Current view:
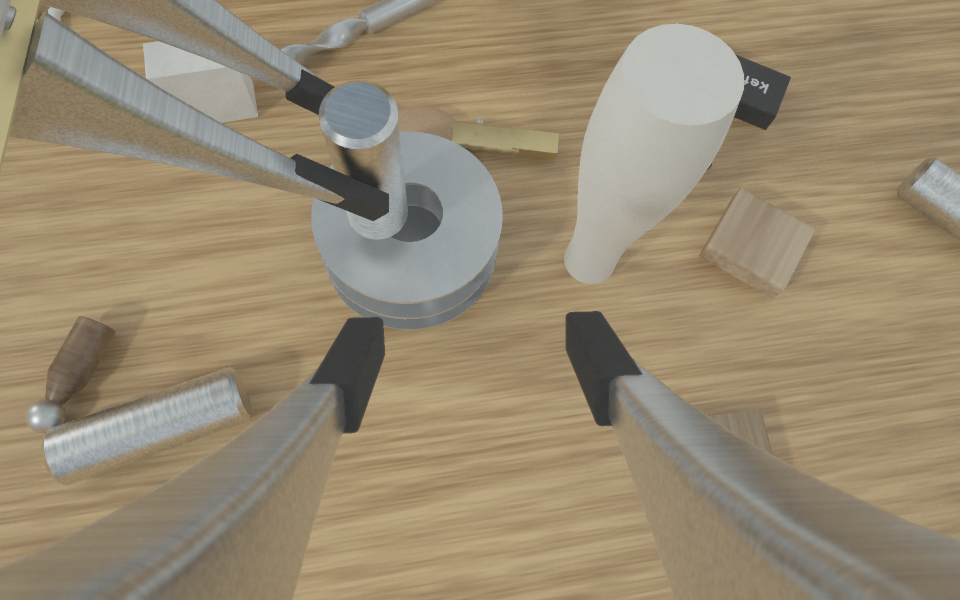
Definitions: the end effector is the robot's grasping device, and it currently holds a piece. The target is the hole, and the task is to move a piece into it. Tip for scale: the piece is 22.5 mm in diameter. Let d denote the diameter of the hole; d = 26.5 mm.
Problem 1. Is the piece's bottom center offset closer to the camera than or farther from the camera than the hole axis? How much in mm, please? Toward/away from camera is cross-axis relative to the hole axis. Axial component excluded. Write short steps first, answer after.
Bottom at [378, 213], hole at [410, 211]
Gap along the axis ≈ 10.9 mm
Pushed straight in, it lands at [380, 226]
Its miss has a component of 11.4 px closer to the camera
Scale that way ≈ 2.27 px/mm
Offset = 11.4 / 2.27 = 5.0 mm
Answer: Closer, 5.0 mm
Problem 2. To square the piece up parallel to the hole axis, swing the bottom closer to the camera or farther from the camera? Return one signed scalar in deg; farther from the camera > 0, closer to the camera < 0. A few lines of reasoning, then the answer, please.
If it were straight, the piece would be seen about 28° from end-on
It's seen about 25° from end-on
Its top leans 28 - 25 = 3° closer to the camera, so its bottom points farther from the camera
Answer: -3
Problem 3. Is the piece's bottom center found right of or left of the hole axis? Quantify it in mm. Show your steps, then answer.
Bottom at [378, 213], hole at [410, 211]
Gap along the axis ≈ 10.9 mm
Pushed straight in, it lands at [380, 226]
Its miss has a component of 31.2 px left
Scale that way ≈ 2.54 px/mm
Offset = 31.2 / 2.54 = 12.3 mm
Answer: Left, 12.3 mm
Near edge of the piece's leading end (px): [381, 236]
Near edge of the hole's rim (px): [414, 241]
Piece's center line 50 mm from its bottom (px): [365, 147]
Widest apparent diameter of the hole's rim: 67 px
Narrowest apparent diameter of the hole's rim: 59 px
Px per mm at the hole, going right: 2.5
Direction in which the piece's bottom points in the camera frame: [-0.05, 0.30, 0.95]
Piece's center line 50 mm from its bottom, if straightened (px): [365, 140]
